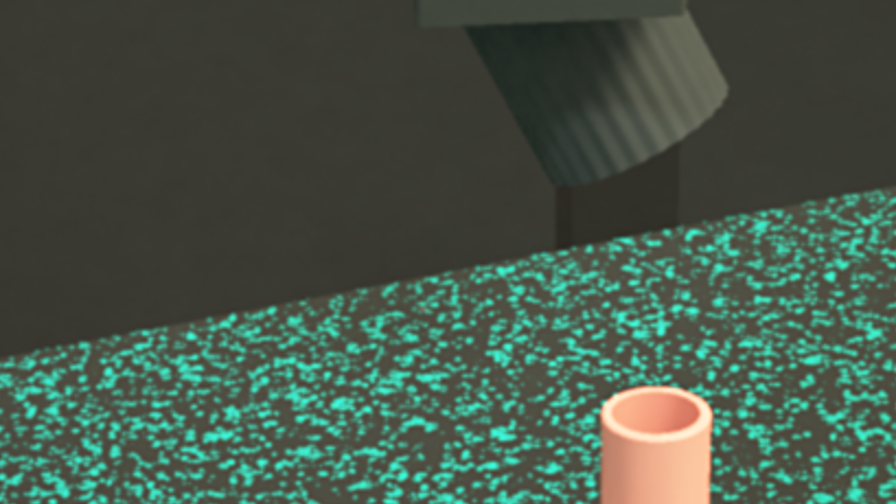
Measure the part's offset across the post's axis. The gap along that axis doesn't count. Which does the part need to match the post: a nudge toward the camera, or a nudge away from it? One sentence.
It needs a nudge away from the camera.
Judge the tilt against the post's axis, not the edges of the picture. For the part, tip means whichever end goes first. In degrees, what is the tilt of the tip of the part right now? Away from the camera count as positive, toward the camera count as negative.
-6°
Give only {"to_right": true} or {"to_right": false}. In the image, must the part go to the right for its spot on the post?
{"to_right": true}
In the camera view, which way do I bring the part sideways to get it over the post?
To the right
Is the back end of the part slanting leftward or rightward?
It slants leftward.
